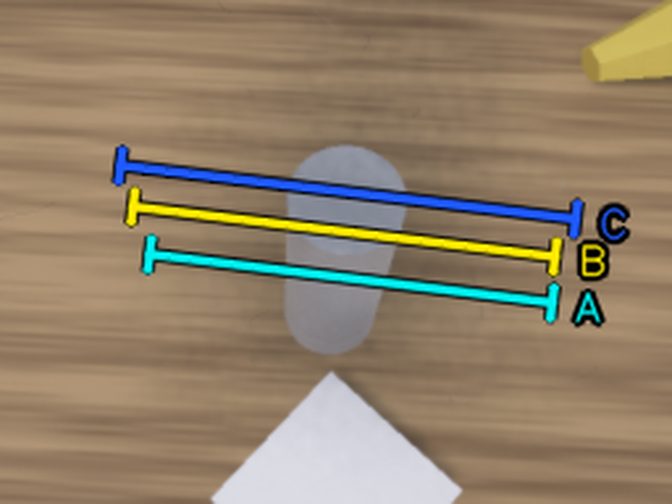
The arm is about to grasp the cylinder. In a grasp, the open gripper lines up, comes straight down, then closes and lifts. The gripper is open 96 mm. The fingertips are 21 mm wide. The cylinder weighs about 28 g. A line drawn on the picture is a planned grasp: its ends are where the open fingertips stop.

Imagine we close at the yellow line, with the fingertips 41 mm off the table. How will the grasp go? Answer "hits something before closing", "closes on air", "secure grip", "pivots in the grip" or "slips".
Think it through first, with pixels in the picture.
Open fingertips: [133, 206] and [555, 256]
Way in: clear.
The fingers overlap it by 31 mm from their tips.
Width at the pads: 22 mm
Once gripped, the pads press on it head-on.
Weight: about 28 g
Center of mass: [336, 263], 5 mm horizontally from the middle of where it's gripped
The pads can hold that.
Answer: secure grip
